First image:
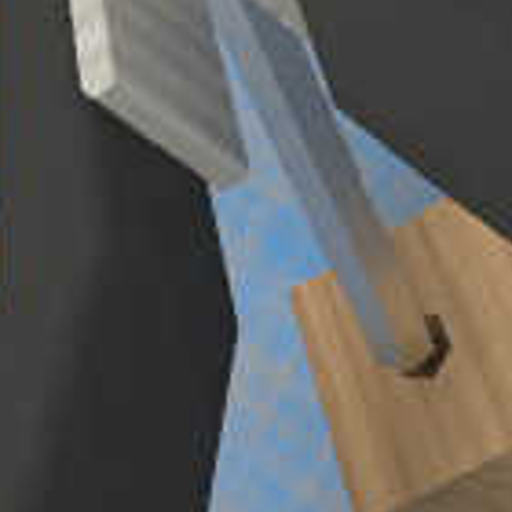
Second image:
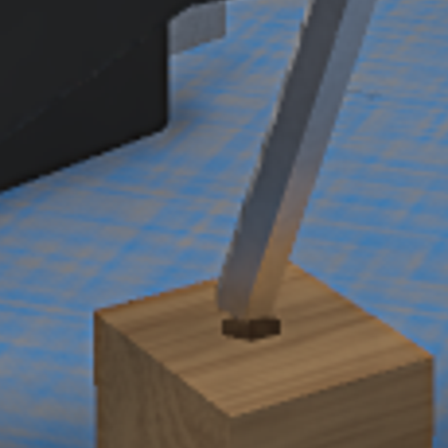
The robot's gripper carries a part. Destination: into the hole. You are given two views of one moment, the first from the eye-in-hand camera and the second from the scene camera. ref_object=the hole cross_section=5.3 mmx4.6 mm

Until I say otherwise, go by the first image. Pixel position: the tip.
[401, 343]

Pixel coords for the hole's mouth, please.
[419, 345]

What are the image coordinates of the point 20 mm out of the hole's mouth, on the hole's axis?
[248, 221]

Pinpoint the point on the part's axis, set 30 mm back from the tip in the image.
[268, 50]

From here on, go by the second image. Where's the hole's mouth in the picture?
[251, 327]

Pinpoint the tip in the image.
[242, 303]

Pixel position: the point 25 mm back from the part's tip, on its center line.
[325, 50]

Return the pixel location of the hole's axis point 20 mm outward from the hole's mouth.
[250, 87]

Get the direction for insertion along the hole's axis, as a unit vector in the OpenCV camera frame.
[-0.01, 0.95, 0.30]

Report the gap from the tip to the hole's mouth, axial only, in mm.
2.0 mm

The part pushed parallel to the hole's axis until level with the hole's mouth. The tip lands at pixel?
[242, 326]

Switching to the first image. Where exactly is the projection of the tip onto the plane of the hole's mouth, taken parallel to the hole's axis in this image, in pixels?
[417, 355]

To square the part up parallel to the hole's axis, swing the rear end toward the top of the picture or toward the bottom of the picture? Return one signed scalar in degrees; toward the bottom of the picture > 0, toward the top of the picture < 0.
20

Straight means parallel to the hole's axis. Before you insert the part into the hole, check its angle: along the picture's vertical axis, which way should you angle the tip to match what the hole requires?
Up

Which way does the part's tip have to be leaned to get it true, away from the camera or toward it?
Toward

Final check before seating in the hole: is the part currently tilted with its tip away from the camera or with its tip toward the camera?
It is tilted with its tip 8° away from the camera.
